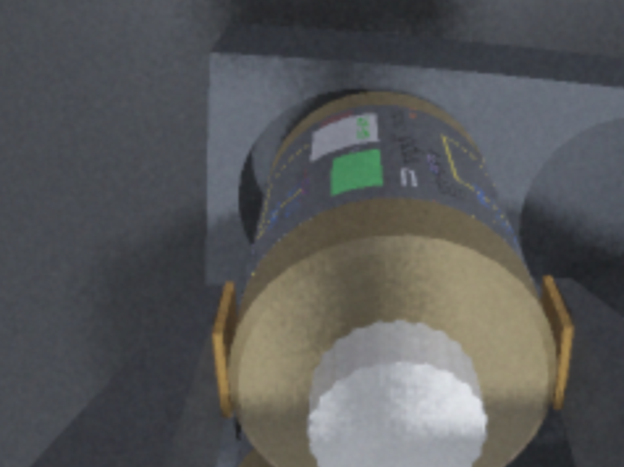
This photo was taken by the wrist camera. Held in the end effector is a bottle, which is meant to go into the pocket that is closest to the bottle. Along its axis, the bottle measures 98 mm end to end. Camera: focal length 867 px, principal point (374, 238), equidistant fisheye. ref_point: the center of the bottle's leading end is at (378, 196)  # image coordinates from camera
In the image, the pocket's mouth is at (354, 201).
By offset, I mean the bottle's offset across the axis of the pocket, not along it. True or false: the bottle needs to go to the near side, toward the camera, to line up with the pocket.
False
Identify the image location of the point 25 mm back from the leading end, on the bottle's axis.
(381, 237)
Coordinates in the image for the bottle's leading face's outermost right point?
(480, 191)
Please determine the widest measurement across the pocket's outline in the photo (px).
231
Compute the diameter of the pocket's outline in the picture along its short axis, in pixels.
212
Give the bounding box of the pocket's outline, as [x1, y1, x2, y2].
[238, 89, 469, 302]
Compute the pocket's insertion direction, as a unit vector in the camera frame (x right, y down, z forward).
[-0.03, -0.43, 0.90]
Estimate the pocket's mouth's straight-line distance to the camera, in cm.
23.2 cm
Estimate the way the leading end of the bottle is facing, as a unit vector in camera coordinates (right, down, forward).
[-0.03, -0.43, 0.90]
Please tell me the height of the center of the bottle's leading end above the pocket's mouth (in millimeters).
6.6
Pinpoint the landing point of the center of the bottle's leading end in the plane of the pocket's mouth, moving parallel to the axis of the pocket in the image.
(377, 186)
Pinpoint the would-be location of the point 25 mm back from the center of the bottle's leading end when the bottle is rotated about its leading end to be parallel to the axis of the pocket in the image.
(381, 237)
